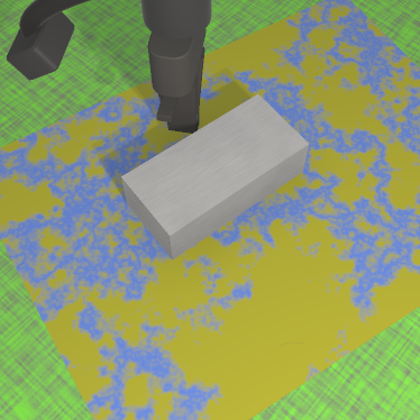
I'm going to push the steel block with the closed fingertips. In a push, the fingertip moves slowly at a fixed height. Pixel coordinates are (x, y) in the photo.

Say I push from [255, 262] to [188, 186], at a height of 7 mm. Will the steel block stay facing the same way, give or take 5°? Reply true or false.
false
